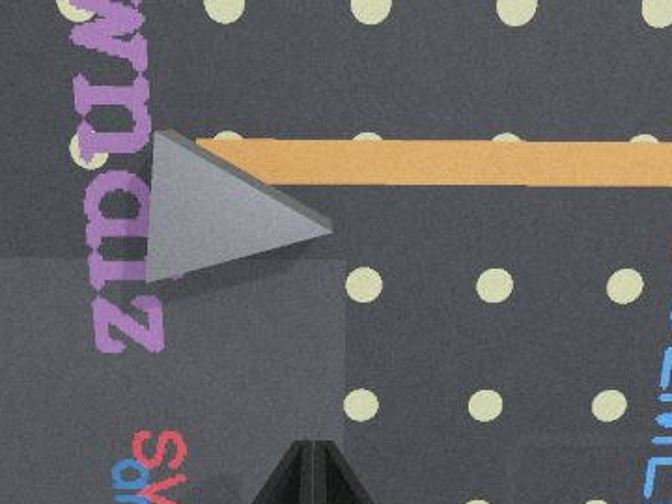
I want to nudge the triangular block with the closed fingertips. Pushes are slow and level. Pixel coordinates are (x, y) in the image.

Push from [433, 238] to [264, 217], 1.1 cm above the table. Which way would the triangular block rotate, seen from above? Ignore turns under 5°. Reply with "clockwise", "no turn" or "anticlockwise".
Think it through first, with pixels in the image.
In the image, it goes mostly left.
The center of mass is at [217, 211].
The push's line passes through the center of mass.
Pushing left, through the center of mass, slides it with almost no turn.
Answer: no turn
